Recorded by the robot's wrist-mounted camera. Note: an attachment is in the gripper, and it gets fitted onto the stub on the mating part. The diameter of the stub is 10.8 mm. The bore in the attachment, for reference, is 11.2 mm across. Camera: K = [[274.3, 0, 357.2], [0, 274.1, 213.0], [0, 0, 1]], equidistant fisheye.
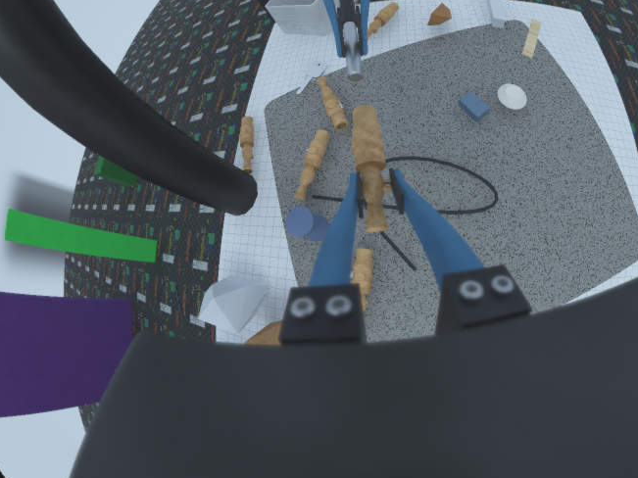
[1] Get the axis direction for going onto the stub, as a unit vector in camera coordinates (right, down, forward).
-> [-0.08, -0.96, 0.28]
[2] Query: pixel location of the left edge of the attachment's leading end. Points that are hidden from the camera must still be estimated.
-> [352, 112]
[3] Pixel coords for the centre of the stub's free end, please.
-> [355, 77]
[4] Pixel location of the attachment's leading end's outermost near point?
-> [363, 104]
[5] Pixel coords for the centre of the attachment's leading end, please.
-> [364, 111]
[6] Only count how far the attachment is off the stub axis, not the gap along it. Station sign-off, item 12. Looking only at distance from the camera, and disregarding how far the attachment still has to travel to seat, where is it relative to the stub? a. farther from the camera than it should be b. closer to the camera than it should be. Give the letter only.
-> a
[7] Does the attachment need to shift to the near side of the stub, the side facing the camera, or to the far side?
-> near
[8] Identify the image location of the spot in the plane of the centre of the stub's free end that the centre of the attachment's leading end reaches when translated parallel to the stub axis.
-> [361, 86]
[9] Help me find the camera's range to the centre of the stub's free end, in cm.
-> 19.4 cm
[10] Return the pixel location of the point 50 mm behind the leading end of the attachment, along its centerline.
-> [372, 179]
